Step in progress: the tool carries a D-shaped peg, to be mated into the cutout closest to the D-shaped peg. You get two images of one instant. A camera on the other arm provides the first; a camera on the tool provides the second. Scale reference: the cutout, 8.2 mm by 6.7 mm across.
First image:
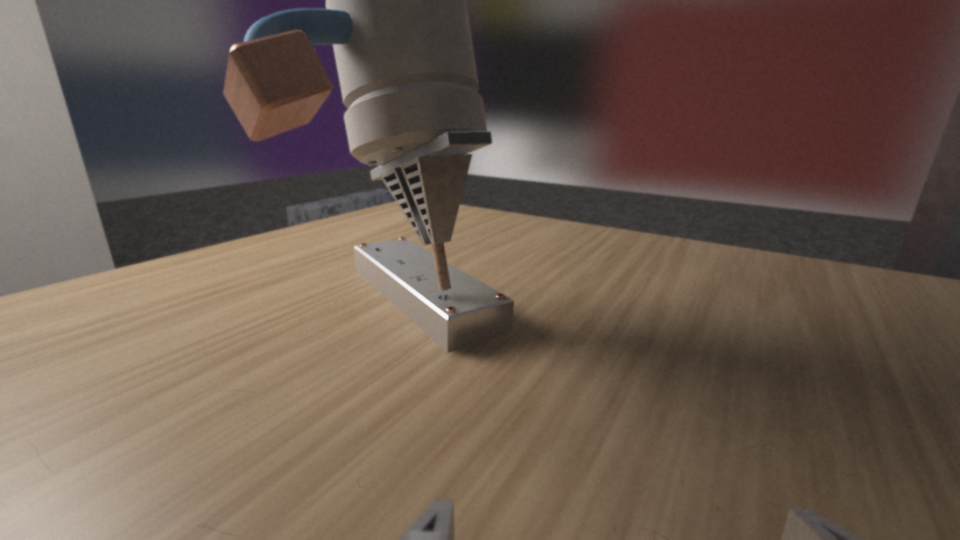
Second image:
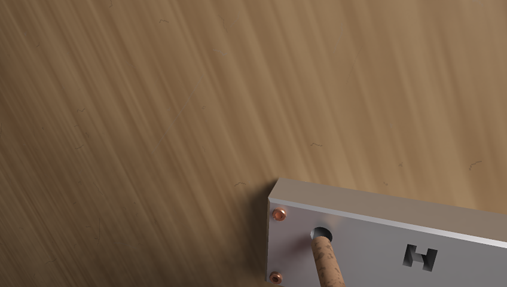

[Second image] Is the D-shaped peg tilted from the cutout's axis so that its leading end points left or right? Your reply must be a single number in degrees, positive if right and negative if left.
-17
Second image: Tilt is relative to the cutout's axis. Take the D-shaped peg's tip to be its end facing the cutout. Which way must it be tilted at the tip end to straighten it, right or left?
right
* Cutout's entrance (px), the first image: [445, 297]
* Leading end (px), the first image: [445, 289]
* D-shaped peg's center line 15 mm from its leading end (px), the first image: [441, 262]
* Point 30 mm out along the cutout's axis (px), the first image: [445, 246]
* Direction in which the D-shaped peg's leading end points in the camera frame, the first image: [0.15, 0.98, 0.12]
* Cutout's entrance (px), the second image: [321, 236]
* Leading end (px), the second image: [320, 244]
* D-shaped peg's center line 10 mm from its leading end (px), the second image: [326, 264]
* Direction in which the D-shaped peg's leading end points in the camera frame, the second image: [0.04, -0.32, 0.95]
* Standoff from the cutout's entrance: 4.8 mm
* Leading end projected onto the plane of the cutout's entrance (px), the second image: [321, 236]
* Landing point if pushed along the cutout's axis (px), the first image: [445, 297]
